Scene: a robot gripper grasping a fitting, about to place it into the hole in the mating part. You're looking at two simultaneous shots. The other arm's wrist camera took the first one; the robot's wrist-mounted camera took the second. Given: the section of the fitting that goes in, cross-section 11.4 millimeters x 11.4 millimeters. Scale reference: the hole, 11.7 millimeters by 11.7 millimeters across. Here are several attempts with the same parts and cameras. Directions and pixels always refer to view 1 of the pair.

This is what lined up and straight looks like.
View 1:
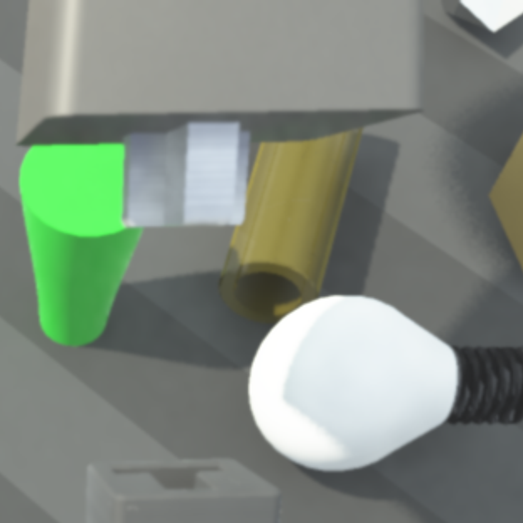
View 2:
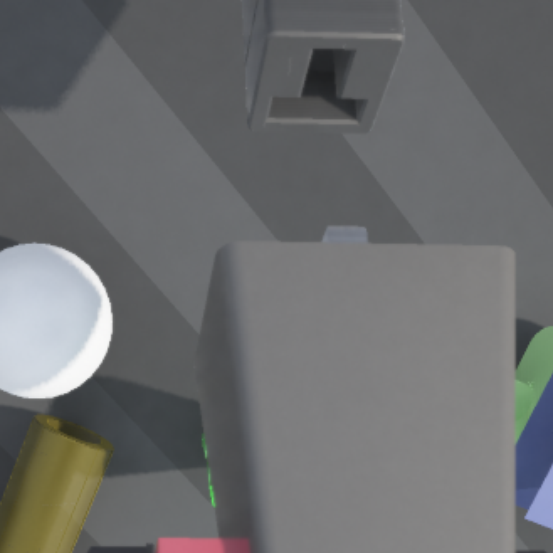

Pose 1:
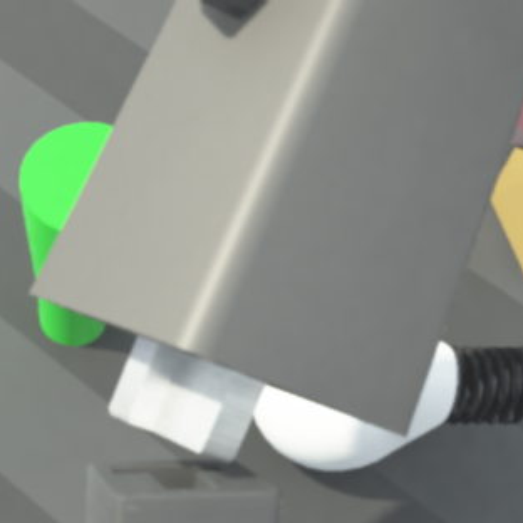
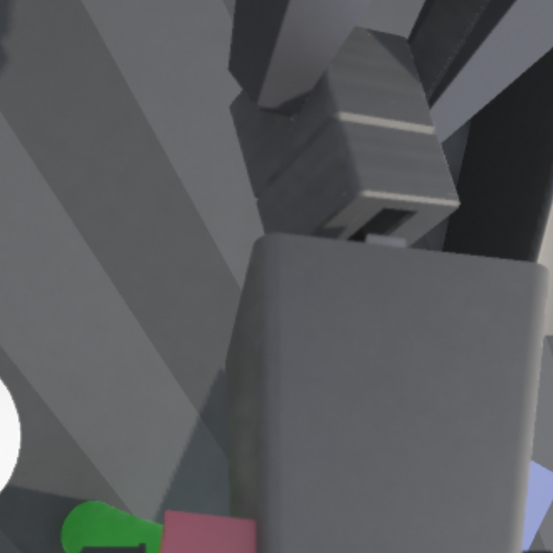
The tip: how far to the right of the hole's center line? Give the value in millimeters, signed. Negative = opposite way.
0.0
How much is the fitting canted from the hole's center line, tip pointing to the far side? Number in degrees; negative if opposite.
-7
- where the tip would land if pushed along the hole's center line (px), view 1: x=178, y=475
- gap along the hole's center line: 3.5 mm

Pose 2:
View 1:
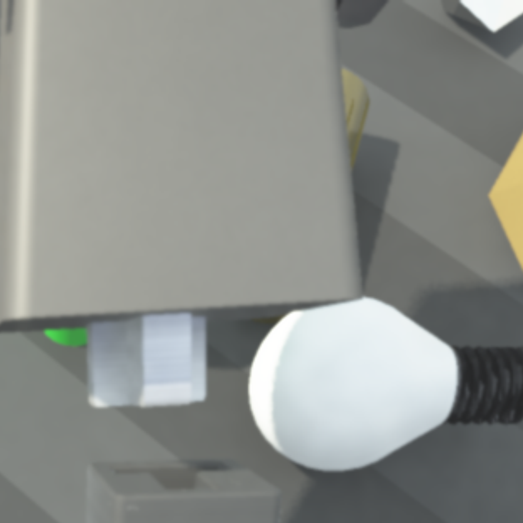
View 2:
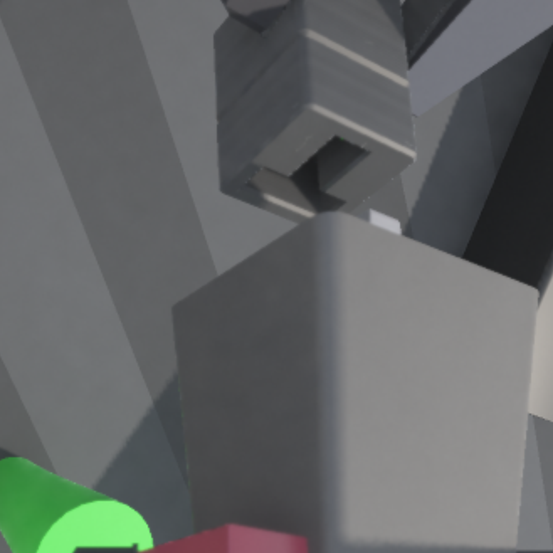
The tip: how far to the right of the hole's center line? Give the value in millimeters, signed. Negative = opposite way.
-2.7
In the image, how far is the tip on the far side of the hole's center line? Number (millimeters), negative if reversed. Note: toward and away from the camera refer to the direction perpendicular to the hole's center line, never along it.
-2.0
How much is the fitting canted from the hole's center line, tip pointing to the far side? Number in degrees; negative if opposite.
-6
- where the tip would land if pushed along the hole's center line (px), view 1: x=151, y=478
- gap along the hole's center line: 7.6 mm

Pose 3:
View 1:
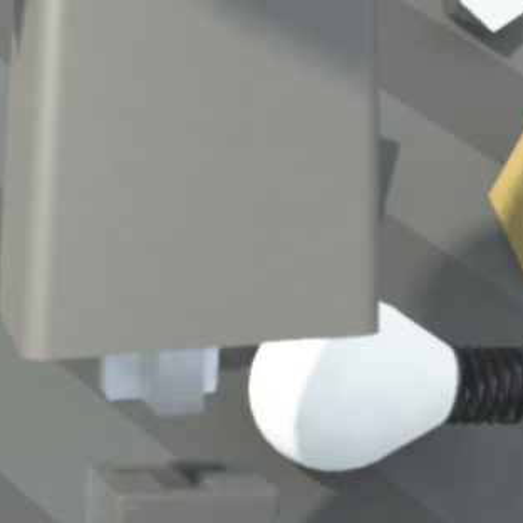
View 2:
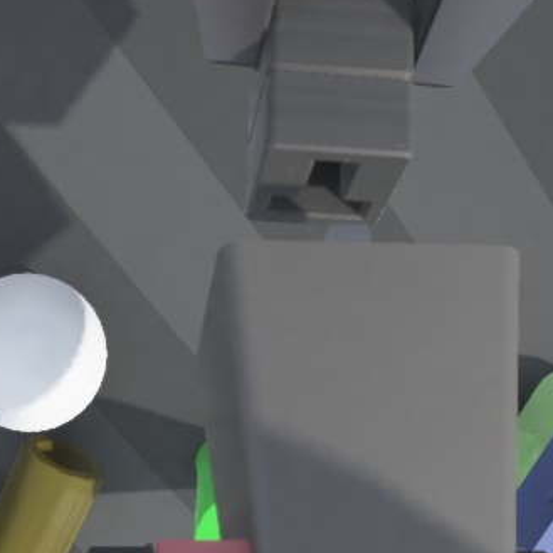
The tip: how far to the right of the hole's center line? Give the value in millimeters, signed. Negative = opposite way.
-1.6
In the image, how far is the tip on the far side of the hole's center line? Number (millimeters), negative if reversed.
-0.5
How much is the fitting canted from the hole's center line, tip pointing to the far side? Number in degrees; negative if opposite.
+7
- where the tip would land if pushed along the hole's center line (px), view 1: x=162, y=476
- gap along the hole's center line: 7.7 mm

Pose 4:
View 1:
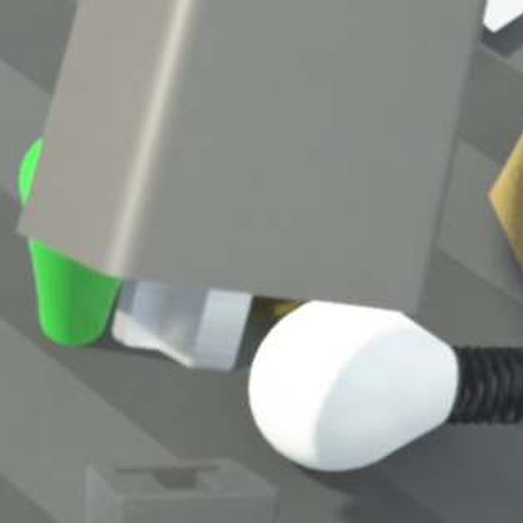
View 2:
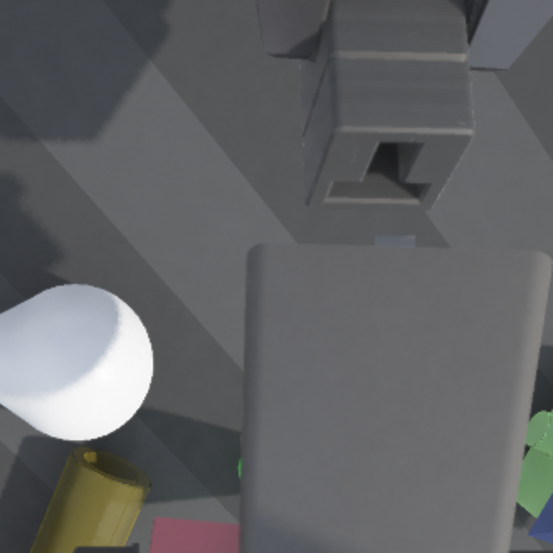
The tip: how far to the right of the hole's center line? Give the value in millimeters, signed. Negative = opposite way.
0.0
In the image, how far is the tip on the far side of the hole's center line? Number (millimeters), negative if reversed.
0.0
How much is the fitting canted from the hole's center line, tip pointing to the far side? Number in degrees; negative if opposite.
+4
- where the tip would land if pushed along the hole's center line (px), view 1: x=178, y=475
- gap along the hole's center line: 12.1 mm

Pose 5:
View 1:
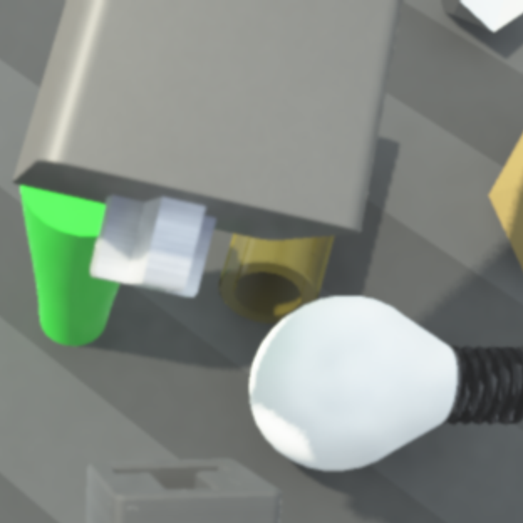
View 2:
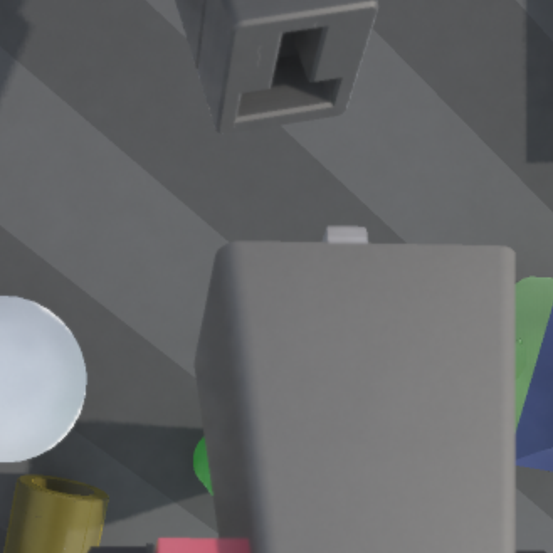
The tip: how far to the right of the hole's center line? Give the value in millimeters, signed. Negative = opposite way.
-3.8
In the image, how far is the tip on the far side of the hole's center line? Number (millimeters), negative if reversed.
+8.8
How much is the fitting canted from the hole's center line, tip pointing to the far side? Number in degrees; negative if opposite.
-4
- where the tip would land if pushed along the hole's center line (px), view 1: x=143, y=458
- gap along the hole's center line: 18.3 mm
